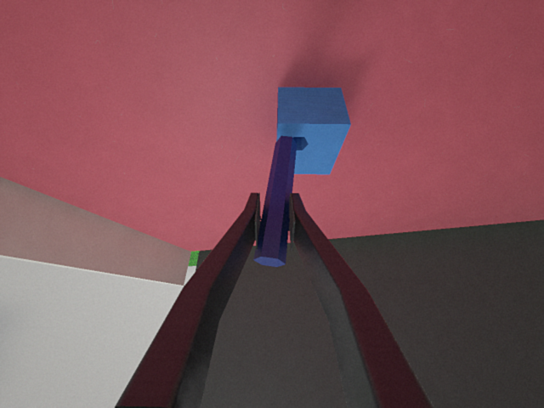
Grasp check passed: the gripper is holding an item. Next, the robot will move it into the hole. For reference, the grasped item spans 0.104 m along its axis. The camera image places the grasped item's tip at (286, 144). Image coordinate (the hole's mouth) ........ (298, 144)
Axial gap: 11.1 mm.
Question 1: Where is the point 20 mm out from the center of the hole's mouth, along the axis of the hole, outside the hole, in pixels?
(299, 160)
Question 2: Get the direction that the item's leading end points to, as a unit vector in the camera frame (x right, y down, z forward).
[0.13, -0.83, 0.54]
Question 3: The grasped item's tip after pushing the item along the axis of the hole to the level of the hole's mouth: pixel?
(285, 135)
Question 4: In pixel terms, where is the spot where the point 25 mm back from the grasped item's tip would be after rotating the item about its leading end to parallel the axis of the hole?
(286, 166)
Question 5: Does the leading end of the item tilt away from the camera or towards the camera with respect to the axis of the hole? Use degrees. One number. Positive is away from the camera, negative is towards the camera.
5
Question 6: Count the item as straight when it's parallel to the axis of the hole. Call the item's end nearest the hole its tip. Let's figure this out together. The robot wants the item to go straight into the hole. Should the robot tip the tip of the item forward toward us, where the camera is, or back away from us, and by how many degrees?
Forward toward us, 5 degrees.
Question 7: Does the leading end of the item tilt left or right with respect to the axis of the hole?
right
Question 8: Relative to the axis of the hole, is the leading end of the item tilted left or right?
right
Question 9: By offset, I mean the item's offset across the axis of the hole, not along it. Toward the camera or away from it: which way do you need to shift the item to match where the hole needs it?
Away
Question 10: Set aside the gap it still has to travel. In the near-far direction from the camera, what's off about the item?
It's too near the camera.
